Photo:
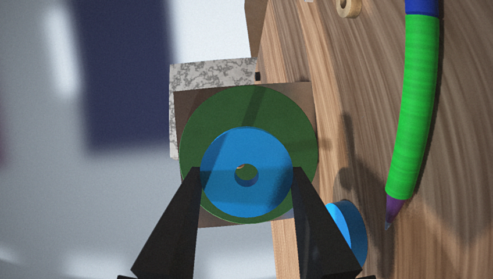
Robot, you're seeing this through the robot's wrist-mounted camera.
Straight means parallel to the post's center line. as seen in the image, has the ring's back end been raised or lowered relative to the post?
it's been lowered.
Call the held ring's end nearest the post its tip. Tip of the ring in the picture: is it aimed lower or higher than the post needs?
higher
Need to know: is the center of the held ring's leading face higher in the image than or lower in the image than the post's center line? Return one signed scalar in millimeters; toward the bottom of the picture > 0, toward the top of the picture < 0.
2.2
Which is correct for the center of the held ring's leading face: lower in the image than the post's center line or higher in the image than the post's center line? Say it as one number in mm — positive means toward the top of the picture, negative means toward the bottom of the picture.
-2.2
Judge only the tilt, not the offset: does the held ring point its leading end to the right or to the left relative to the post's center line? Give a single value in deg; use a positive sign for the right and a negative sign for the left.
4.5
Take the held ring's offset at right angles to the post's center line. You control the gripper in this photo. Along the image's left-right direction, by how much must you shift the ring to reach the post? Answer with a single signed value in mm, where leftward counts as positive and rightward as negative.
+3.4 mm
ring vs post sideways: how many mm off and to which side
3.4 mm, right
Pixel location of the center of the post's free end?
(238, 162)
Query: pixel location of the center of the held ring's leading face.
(246, 169)
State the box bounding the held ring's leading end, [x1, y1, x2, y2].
[203, 126, 289, 208]
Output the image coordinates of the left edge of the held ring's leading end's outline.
(203, 168)
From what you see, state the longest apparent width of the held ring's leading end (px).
86 px
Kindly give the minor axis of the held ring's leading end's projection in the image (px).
82 px
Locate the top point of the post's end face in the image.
(238, 156)
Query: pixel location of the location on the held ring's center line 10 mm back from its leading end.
(246, 175)
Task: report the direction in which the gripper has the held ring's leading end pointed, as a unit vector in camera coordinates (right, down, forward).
[0.00, -0.15, 0.99]
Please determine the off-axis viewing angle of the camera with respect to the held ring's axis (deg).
15.6°
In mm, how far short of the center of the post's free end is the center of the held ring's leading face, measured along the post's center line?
Hard to tell from nearly end-on: about 8 to 23 mm. A look from the side would help.
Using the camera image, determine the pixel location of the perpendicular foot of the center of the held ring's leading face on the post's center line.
(239, 165)
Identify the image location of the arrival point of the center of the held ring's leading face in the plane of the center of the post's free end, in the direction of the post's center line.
(244, 165)
